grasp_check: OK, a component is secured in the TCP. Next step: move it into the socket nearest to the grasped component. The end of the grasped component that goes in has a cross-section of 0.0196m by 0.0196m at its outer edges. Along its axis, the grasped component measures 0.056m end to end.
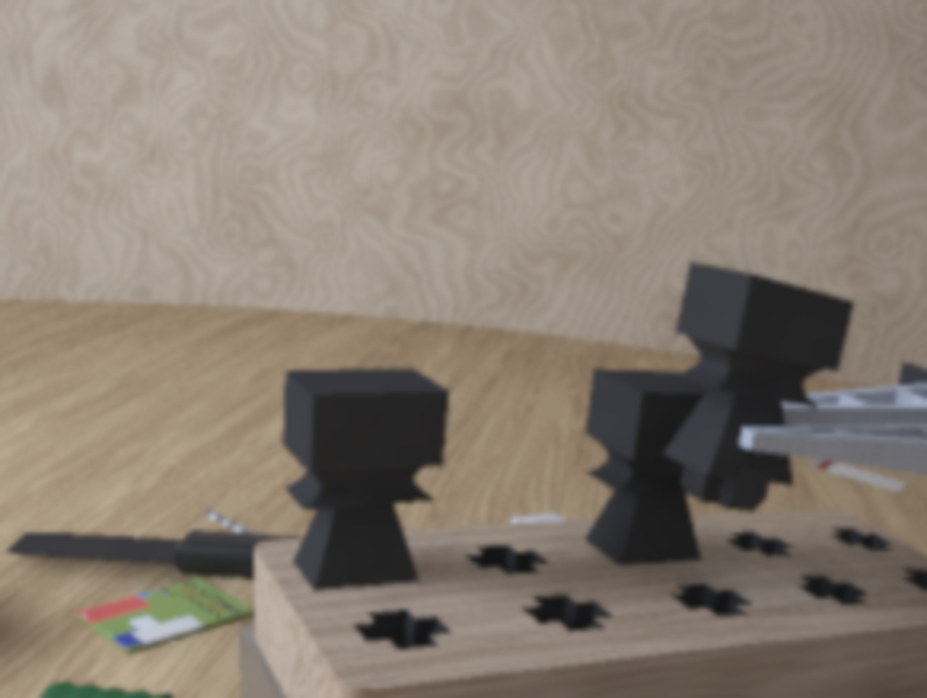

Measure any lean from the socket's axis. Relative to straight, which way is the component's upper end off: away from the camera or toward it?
Its upper end is off away from the camera.

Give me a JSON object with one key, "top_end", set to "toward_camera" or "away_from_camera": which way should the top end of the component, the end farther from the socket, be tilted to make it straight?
{"top_end": "toward_camera"}

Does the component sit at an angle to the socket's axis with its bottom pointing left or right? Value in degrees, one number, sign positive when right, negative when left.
-3

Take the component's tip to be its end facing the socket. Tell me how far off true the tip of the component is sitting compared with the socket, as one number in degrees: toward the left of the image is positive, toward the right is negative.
3°

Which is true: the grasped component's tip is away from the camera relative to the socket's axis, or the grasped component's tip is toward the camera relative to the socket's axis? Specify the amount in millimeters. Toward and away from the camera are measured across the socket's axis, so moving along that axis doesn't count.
away, 2.9 mm
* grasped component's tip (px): (721,501)
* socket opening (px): (711,599)
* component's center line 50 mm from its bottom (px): (767,303)
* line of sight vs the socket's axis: 69°
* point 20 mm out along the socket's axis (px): (725,524)
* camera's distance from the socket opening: 28.2 cm
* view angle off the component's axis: 80°

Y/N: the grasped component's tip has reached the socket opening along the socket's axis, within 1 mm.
no
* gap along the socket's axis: 24.9 mm
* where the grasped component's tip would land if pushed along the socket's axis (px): (704,593)
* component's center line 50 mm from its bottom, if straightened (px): (755,301)
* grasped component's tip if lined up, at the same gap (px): (728,506)
